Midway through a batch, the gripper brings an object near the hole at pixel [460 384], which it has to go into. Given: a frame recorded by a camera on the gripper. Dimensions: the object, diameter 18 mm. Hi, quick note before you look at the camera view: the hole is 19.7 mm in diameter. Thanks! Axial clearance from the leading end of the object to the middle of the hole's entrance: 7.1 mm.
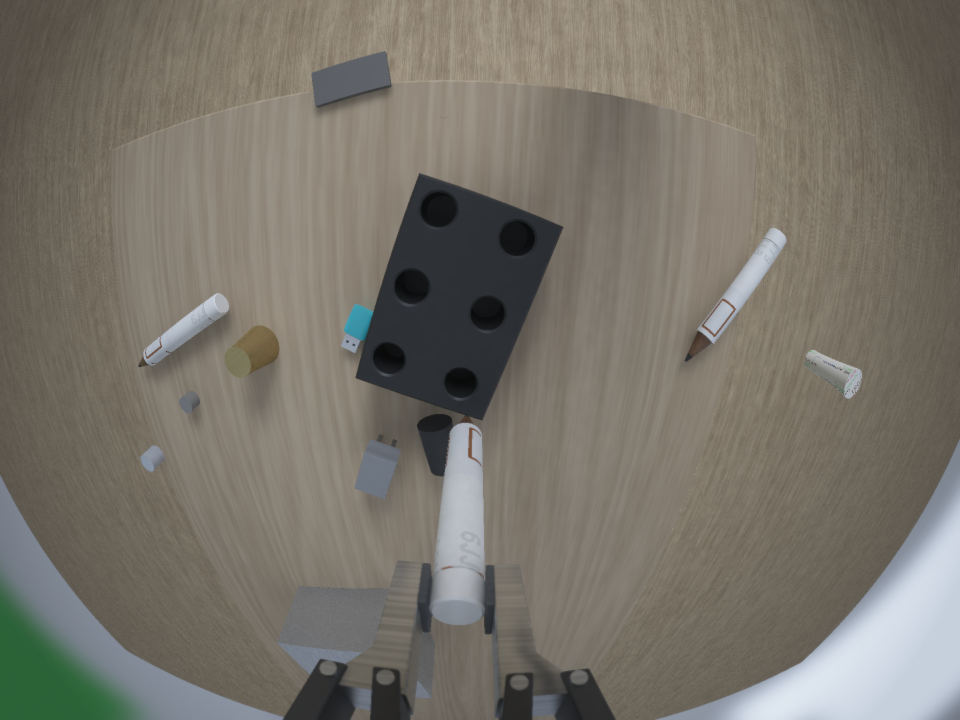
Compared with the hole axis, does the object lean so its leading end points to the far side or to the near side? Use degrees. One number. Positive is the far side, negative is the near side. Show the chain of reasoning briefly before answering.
If it were straight, the object would be seen about 29° from end-on
It's seen about 28° from end-on
Its tail end leans 29 - 28 = 1° to the near side, so its leading end points to the far side
Final answer: 1
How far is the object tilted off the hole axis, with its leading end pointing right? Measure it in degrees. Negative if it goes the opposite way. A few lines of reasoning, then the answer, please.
Leading end at (466,415)
50 mm back along its center line: (464,463)
If it were straight, that would be at (465,464)
The difference has a component of 1.3 px left
At about 2.03 px/mm, that's 1.3 / 2.03 = 0.6 mm
Its tail end leans asin(0.6 / 50) = 1° that way, so its leading end points right
Final answer: 1
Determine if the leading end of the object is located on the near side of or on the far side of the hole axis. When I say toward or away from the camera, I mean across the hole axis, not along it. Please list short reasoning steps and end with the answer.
Leading end at (466,415), hole at (460,384)
Gap along the axis ≈ 7.1 mm
Pushed straight in, it lands at (466,409)
Its miss has a component of 25.4 px to the far side
Scale that way ≈ 1.46 px/mm
Offset = 25.4 / 1.46 = 17.4 mm
Final answer: far side
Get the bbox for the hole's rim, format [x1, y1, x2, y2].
[444, 369, 476, 398]
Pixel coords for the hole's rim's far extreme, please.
(459,398)
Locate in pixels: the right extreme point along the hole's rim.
(476,385)
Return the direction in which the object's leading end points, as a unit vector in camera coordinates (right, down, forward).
[-0.01, -0.34, 0.94]
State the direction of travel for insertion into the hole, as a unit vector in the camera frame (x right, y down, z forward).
[-0.02, -0.35, 0.94]
